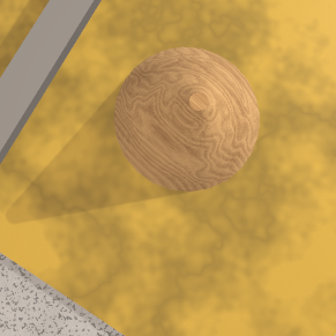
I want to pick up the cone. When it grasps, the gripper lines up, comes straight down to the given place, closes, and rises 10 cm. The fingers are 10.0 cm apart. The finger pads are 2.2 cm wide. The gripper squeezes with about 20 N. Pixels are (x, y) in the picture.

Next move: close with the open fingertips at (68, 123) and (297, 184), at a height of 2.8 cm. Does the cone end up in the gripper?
No
